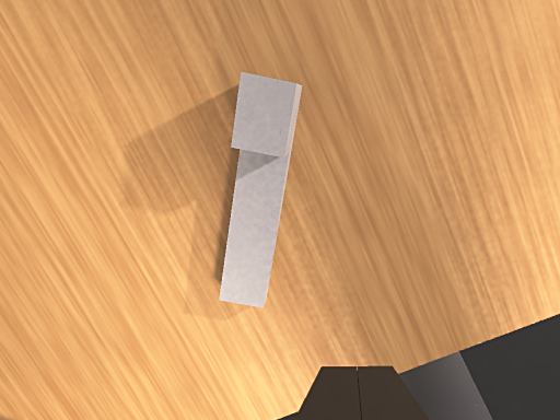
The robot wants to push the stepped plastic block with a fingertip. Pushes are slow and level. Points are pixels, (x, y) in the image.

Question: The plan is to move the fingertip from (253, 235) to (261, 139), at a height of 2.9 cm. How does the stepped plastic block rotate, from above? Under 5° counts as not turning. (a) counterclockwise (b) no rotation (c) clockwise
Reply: b
